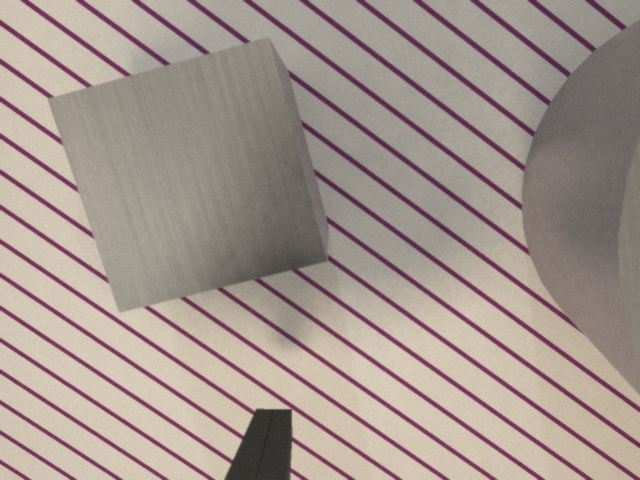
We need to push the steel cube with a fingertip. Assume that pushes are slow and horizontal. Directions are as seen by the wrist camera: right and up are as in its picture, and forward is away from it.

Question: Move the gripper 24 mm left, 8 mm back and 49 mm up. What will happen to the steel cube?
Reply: It slides, and turns clockwise by about 25° (seen from above).
